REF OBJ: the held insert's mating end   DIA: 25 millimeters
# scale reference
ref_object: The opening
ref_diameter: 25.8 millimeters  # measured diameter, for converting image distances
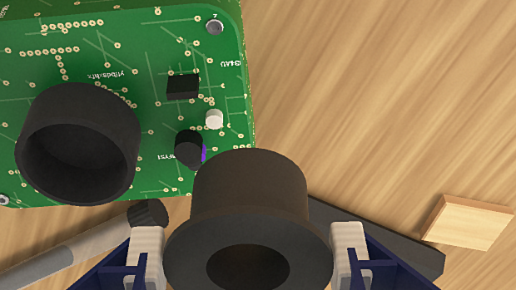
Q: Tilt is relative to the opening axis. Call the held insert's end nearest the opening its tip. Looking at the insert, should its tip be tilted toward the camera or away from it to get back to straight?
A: away
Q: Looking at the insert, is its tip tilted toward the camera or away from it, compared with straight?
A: toward
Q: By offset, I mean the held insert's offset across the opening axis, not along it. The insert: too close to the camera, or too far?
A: Too close
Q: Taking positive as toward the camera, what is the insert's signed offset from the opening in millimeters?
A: +17.6 mm
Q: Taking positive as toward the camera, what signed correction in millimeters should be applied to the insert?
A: -17.6 mm
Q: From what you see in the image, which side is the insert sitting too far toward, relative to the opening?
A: The right
